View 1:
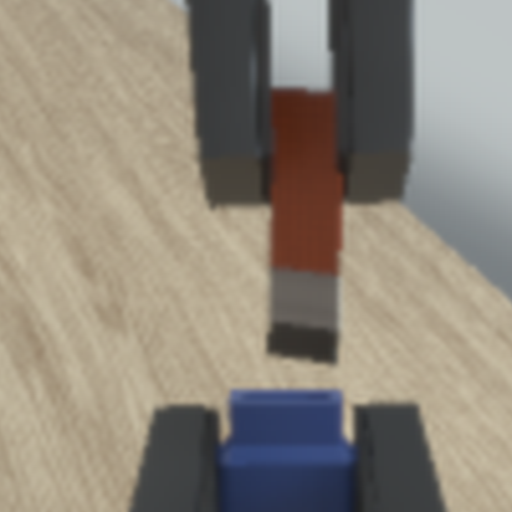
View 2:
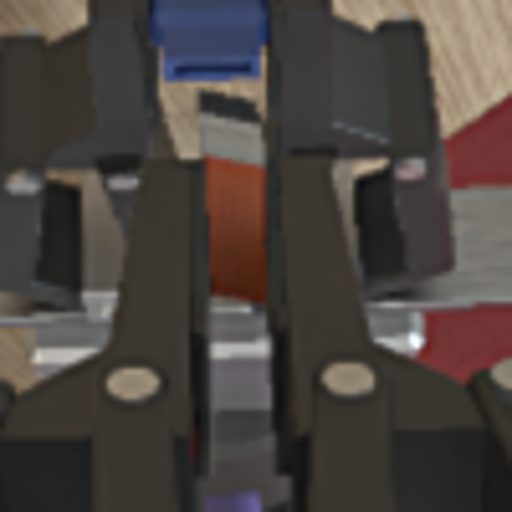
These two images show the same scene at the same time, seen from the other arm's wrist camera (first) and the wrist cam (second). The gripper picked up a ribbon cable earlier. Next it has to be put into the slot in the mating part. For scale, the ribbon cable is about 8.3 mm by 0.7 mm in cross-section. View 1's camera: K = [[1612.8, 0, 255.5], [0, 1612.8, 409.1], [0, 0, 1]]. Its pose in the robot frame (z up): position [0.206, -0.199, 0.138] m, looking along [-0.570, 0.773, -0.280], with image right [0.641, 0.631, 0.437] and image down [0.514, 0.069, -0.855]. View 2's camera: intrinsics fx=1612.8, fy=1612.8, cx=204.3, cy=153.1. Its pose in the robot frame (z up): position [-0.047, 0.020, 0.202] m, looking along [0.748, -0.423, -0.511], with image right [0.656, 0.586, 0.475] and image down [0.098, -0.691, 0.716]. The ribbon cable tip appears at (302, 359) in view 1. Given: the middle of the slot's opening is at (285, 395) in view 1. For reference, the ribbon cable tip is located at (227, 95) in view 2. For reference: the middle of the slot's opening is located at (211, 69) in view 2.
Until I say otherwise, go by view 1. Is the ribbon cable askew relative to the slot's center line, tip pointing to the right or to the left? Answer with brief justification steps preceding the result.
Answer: Tip at (302, 359)
20 mm back along its center line: (307, 178)
If it were straight, that would be at (300, 178)
The difference has a component of 6.4 px to the right
At about 9.44 px/mm, that's 6.4 / 9.44 = 0.7 mm
Its rear end leans asin(0.7 / 20) = 2° that way, so its tip points to the left
Answer: left
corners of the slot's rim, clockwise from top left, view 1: (243, 393), (327, 392), (328, 397), (243, 398)
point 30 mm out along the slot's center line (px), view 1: (282, 122)
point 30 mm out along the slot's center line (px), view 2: (218, 274)
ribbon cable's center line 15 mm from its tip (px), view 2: (235, 195)
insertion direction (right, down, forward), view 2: [-0.03, -0.82, 0.57]
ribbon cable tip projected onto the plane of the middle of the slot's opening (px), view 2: (226, 69)
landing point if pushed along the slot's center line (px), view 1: (302, 395)
